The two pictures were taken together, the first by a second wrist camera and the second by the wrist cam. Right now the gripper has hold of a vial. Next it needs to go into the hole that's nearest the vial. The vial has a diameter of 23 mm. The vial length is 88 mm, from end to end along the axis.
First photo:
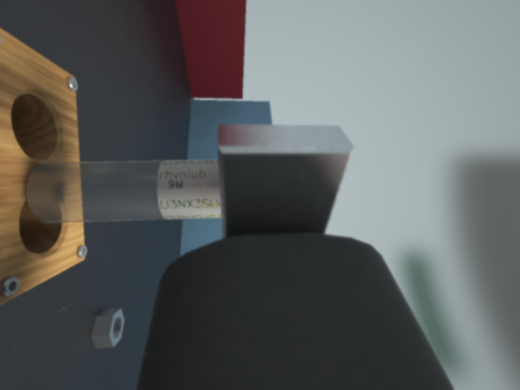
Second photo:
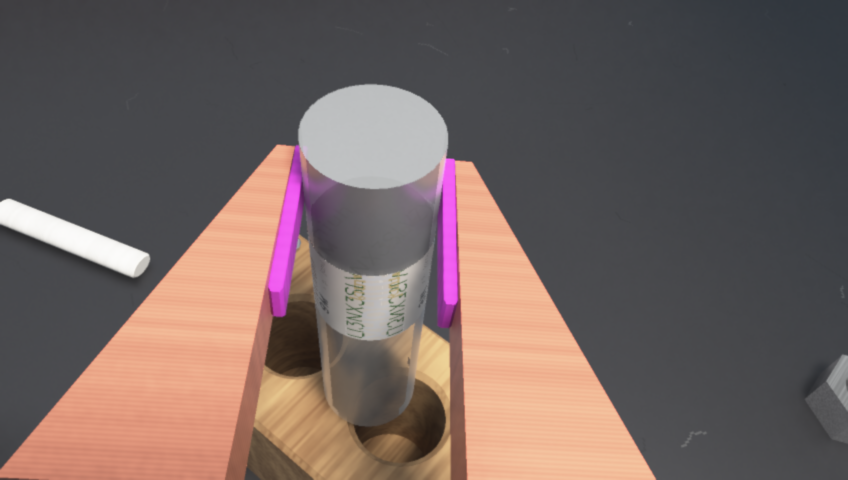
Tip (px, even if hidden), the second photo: (369, 385)
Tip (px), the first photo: (48, 192)
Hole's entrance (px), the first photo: (47, 221)

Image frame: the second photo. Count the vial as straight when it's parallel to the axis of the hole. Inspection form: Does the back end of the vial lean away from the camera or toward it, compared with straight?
The back end leans 2° toward the camera.
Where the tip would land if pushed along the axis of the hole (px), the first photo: (46, 192)
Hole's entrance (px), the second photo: (400, 414)
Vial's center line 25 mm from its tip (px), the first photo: (116, 191)
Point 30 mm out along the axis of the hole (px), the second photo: (411, 354)

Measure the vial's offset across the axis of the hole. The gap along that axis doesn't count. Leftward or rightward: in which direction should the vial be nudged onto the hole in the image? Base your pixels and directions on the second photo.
Rightward

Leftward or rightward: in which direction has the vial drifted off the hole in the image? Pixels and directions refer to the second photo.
Leftward

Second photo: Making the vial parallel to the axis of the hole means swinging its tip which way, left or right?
Left

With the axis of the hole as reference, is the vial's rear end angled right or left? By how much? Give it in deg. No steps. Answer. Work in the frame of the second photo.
2° left
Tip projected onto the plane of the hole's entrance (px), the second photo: (369, 386)

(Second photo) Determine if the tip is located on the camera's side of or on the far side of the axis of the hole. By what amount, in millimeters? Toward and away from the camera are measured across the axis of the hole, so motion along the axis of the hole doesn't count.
7 mm to the far side
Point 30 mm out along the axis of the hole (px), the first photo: (129, 219)
